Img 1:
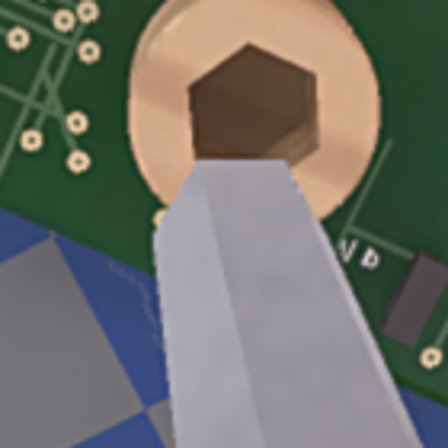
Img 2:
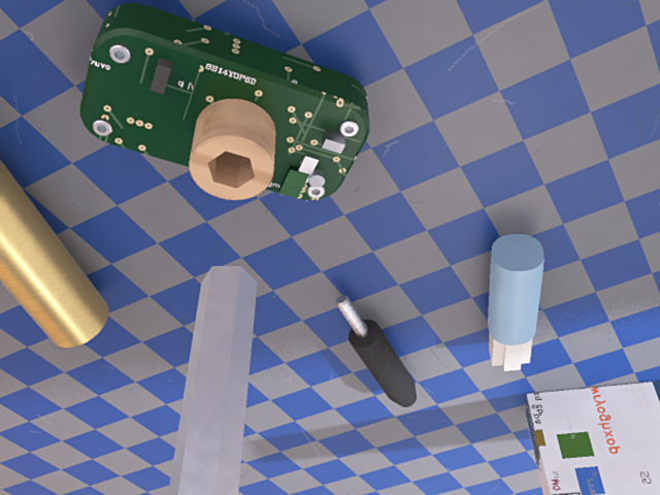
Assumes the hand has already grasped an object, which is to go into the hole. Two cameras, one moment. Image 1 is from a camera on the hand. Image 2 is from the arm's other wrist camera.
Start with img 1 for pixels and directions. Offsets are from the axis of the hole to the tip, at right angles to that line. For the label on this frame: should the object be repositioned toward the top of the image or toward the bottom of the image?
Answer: Top
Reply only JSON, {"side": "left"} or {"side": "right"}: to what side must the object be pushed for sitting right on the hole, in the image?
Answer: {"side": "right"}
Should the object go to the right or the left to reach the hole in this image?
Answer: The right
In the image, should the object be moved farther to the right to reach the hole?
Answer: Yes
